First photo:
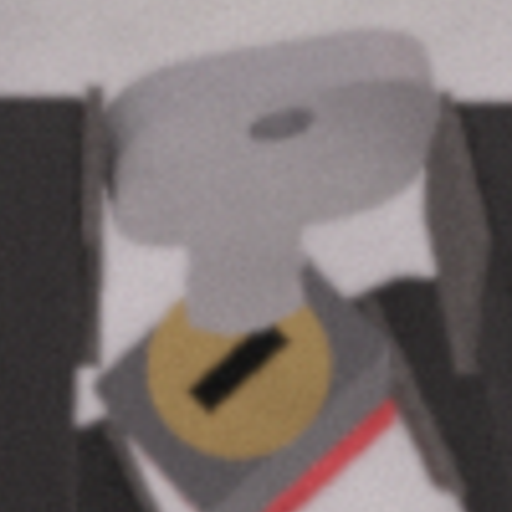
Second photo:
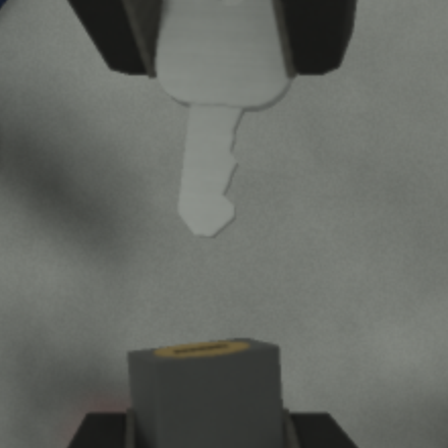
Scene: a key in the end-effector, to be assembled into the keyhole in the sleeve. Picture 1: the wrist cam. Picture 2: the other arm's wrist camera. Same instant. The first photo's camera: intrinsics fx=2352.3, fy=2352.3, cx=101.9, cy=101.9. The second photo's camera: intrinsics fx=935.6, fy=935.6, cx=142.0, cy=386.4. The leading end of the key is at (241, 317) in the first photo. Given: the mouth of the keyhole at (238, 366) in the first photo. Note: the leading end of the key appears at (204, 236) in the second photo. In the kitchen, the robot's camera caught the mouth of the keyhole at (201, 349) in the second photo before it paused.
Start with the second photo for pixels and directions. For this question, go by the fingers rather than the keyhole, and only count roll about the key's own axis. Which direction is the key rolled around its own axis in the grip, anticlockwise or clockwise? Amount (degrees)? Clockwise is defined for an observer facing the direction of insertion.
Anticlockwise, 11.8°
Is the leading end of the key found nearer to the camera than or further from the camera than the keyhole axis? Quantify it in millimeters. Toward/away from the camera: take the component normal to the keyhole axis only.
Nearer, 0.2 mm
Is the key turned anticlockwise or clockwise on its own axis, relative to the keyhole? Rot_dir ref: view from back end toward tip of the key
Clockwise
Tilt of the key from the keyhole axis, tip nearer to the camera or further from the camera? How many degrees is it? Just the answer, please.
Nearer, 6.2°
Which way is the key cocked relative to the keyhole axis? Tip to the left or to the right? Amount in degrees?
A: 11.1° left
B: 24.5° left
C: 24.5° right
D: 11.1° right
A
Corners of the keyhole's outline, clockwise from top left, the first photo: (185, 390), (267, 316), (291, 342), (209, 416)
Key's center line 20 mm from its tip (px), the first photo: (260, 198)
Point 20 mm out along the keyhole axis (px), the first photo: (214, 312)
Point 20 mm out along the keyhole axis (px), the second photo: (191, 210)
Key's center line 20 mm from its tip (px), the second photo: (221, 94)
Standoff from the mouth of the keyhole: 16.2 mm
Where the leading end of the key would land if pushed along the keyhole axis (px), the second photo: (212, 348)
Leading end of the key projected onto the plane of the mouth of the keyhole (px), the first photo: (258, 360)
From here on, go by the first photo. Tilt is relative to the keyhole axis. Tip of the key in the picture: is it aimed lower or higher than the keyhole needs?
lower
